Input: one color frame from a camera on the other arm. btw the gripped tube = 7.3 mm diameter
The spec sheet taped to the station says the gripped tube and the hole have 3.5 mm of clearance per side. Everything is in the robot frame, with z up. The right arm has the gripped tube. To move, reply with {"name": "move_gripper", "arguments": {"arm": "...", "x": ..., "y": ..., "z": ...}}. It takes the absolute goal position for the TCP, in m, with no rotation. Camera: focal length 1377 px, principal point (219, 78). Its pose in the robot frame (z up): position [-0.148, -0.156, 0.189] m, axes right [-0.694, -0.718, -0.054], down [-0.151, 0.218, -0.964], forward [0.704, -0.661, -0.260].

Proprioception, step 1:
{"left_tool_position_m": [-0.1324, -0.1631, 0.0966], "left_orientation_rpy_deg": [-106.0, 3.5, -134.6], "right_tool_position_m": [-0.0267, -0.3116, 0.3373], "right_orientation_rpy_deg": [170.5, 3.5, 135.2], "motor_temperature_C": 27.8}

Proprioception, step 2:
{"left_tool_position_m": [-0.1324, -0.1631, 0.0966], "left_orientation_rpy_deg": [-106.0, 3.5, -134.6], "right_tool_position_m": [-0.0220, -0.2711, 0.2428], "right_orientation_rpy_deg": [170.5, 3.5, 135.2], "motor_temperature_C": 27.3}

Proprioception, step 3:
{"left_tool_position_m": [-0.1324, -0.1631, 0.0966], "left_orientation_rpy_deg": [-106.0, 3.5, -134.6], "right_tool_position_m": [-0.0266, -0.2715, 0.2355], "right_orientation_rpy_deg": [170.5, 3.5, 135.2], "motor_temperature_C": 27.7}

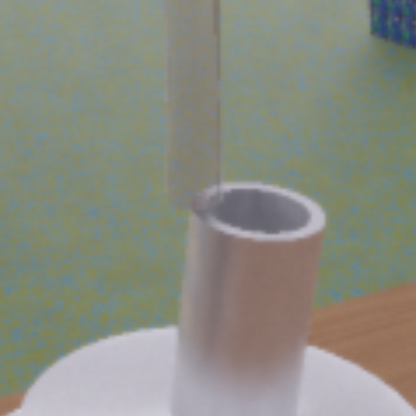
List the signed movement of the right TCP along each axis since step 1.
[0.0001, 0.0401, -0.1018]
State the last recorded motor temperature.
27.7 C
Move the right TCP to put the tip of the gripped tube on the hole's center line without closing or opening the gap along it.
{"name": "move_gripper", "arguments": {"arm": "right", "x": -0.0326, "y": -0.2776, "z": 0.2341}}
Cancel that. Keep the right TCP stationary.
{"name": "move_gripper", "arguments": {"arm": "right", "x": -0.0266, "y": -0.2715, "z": 0.2355}}
